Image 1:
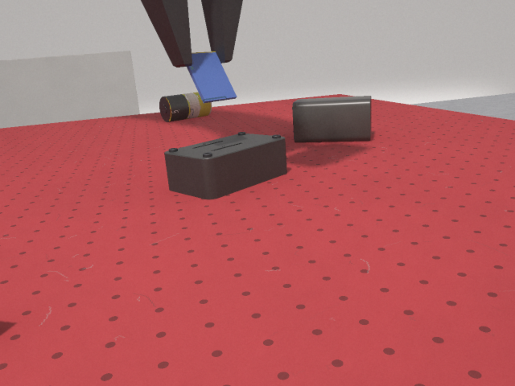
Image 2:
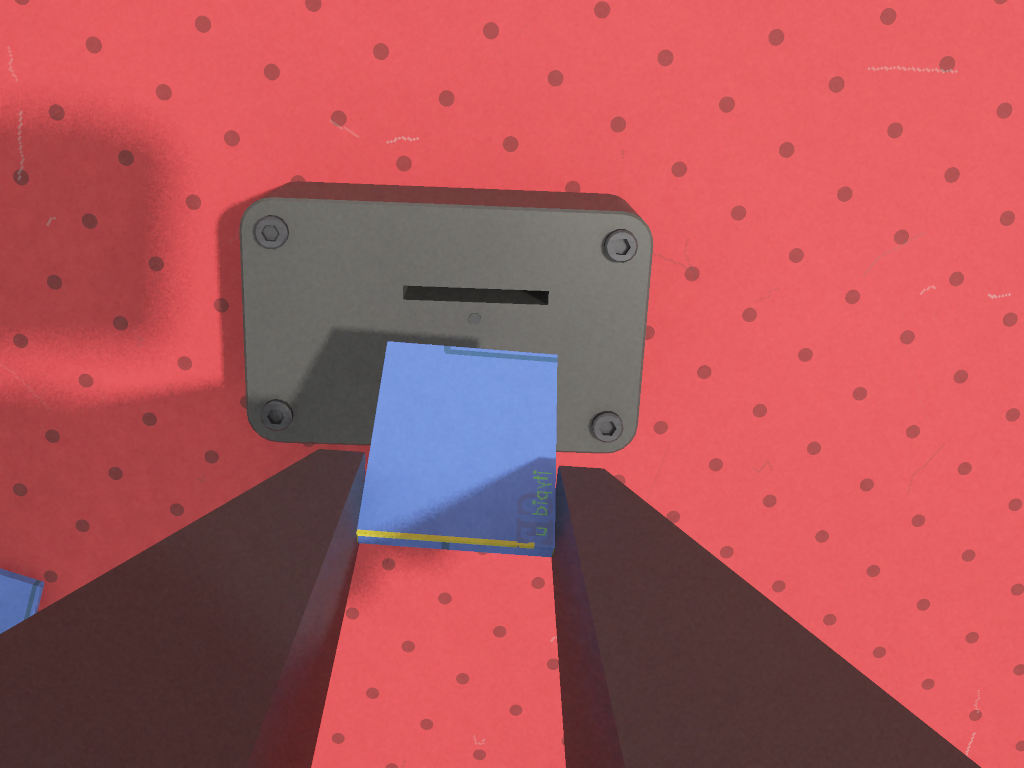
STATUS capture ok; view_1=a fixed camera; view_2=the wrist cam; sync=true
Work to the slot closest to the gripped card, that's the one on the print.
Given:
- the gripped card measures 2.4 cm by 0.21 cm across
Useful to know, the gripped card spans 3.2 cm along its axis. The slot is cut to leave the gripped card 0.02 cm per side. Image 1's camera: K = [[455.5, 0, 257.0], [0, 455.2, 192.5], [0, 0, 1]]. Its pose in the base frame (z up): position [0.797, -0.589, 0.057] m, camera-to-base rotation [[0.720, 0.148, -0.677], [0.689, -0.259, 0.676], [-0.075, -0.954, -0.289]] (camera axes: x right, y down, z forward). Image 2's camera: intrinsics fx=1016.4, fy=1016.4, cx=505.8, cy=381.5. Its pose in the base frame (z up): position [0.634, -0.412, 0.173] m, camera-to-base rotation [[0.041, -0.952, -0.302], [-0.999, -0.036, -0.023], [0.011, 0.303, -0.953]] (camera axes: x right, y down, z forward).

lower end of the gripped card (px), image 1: (220, 100)
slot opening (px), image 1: (227, 146)
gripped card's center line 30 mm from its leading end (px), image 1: (199, 56)
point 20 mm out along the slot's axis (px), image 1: (224, 113)
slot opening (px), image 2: (475, 295)
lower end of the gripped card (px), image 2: (472, 352)
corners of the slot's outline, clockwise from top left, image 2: (403, 285), (548, 291), (548, 305), (402, 299)
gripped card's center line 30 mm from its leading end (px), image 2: (456, 532)
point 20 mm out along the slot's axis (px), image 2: (473, 325)
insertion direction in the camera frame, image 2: [-0.01, -0.30, 0.95]
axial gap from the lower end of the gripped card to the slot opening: 27 mm
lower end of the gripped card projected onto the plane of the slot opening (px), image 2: (475, 306)
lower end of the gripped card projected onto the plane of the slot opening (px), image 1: (225, 146)

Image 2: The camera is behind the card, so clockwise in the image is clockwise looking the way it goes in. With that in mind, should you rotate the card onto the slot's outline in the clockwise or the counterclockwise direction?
Rotate it in the counterclockwise direction.

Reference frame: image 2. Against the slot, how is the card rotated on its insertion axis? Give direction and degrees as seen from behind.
Clockwise 2°

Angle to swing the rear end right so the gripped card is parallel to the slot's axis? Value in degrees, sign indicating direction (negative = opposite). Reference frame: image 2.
3

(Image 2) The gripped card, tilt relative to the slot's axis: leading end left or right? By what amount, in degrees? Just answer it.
right, 3°

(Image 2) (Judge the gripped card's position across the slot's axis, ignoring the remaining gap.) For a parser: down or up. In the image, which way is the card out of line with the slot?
down

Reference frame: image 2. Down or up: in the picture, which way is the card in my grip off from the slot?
down

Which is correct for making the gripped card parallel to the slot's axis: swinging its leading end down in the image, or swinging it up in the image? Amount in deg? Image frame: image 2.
down, 32°

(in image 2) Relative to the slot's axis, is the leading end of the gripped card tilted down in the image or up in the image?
up

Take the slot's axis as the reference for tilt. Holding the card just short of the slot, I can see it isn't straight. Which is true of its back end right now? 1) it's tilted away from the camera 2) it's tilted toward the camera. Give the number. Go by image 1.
1

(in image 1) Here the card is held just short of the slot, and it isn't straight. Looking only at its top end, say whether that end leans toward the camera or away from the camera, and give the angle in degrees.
Away from the camera, 26°
